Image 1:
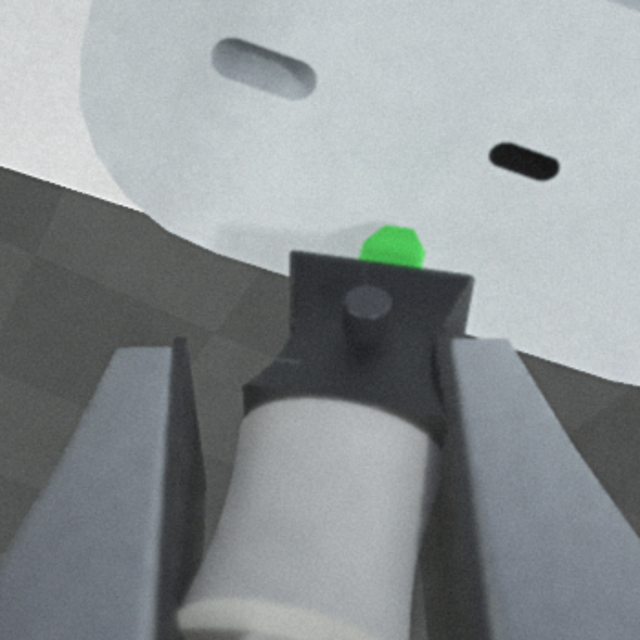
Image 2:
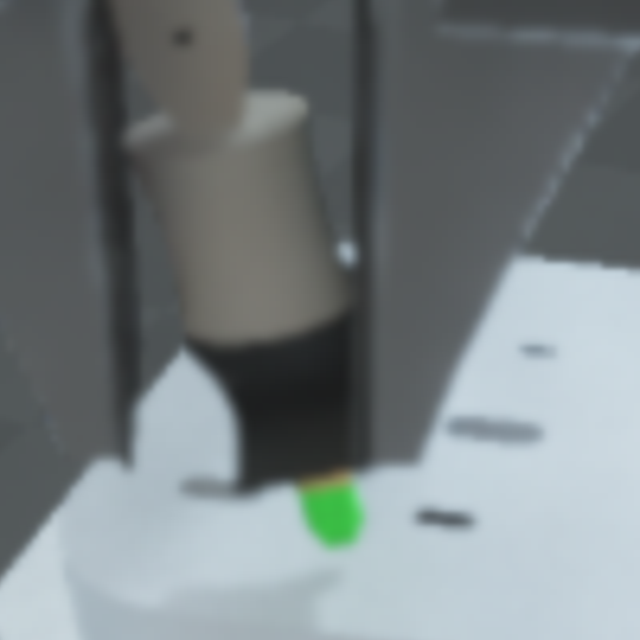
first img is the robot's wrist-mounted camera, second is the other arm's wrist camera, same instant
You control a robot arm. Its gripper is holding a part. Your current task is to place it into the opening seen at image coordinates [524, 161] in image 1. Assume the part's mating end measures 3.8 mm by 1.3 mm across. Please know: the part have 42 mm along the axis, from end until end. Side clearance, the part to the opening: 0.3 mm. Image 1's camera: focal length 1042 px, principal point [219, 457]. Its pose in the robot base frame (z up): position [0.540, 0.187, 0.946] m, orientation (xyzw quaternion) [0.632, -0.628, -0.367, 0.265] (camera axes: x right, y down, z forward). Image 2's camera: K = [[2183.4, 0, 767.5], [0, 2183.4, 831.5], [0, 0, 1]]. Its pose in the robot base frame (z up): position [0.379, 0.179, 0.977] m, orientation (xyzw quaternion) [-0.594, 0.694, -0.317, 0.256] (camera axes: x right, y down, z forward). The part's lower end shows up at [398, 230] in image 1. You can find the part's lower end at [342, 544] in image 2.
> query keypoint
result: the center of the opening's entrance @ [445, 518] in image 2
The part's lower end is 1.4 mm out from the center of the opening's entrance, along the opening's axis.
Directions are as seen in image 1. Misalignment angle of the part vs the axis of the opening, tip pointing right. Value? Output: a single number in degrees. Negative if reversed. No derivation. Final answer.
8
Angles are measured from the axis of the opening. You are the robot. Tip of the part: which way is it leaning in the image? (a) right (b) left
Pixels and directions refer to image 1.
a
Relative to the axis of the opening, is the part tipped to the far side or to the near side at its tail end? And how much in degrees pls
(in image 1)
Near side, 2 degrees
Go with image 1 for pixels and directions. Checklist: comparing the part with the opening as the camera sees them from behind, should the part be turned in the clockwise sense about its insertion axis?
Yes
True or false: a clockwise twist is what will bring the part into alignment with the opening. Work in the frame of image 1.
True
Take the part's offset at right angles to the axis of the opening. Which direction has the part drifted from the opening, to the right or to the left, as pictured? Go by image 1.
It has drifted to the left.
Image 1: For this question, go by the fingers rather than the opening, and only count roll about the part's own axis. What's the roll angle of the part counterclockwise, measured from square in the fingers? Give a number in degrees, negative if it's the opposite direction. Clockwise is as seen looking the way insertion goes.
0
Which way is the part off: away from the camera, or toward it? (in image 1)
away
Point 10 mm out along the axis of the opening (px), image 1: [532, 286]
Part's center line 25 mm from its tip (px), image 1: [305, 583]
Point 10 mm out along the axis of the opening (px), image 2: [432, 386]
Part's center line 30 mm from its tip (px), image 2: [206, 96]
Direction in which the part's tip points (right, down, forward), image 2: [0.12, 0.73, 0.67]
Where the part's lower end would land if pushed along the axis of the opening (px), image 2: [345, 562]
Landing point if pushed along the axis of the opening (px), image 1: [399, 215]
